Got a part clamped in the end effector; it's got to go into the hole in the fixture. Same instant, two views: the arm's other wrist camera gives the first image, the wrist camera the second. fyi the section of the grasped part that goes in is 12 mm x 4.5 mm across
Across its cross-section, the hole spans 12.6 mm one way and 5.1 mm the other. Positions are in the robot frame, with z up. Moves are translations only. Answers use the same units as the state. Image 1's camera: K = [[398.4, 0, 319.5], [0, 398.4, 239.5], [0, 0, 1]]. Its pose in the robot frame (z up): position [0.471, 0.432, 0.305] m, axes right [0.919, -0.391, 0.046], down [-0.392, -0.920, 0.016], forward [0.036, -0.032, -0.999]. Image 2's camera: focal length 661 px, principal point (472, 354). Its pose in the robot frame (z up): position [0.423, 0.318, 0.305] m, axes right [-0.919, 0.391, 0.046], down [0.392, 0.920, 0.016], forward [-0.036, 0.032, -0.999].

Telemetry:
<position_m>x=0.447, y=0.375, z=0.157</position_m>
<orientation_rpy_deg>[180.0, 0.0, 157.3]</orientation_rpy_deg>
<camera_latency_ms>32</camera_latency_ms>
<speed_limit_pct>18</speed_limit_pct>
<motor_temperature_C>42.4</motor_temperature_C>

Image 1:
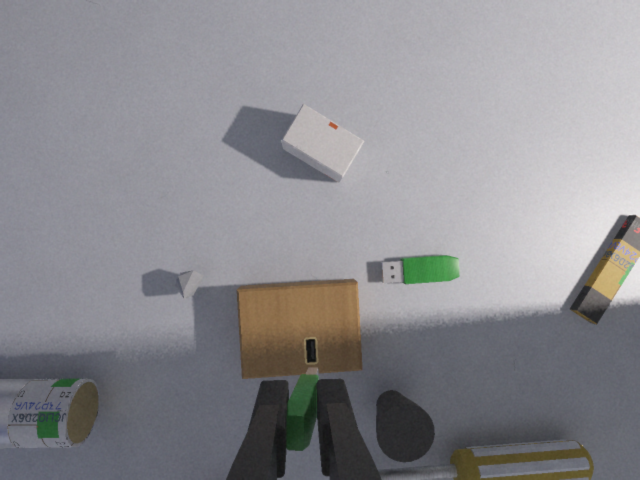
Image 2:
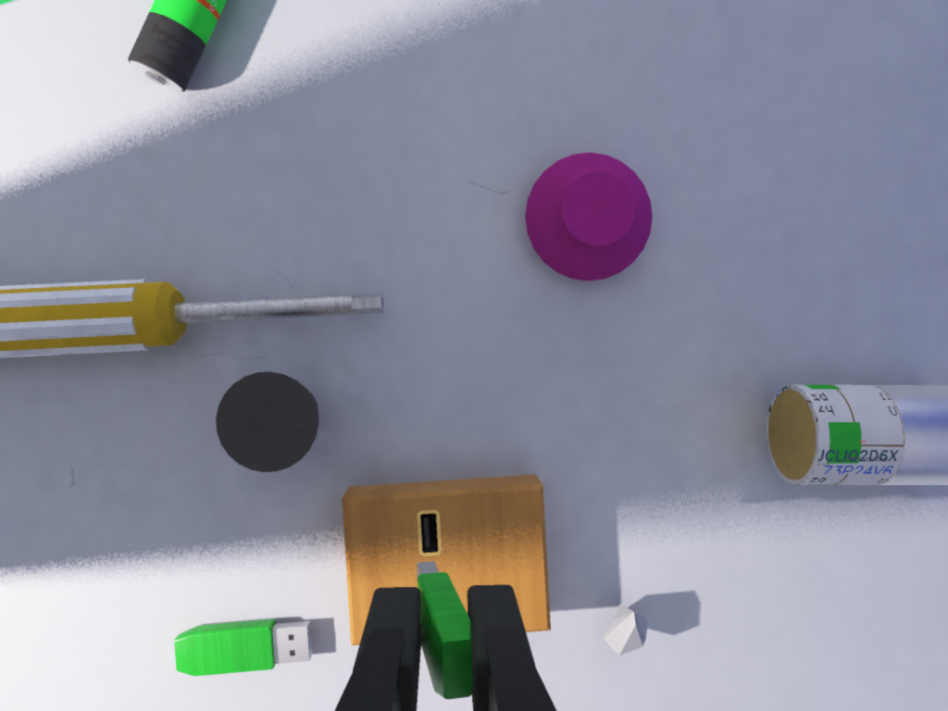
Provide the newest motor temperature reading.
42.4 C
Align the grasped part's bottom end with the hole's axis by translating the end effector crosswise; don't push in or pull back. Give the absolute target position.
x=0.447, y=0.375, z=0.157
